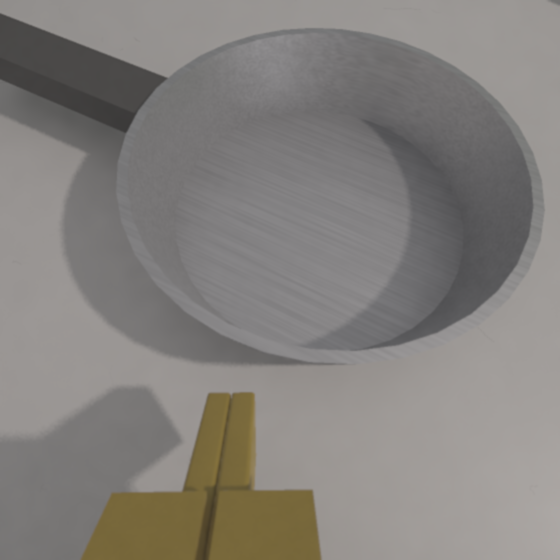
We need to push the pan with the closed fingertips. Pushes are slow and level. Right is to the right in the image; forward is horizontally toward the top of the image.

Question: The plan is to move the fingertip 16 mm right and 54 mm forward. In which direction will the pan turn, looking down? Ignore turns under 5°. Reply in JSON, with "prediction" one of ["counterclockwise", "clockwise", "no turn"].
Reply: {"prediction": "no turn"}

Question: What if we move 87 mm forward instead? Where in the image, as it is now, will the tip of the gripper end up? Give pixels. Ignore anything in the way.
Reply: (245, 160)

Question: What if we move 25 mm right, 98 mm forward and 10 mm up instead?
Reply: (319, 117)

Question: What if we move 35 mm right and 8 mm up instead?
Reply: (376, 421)
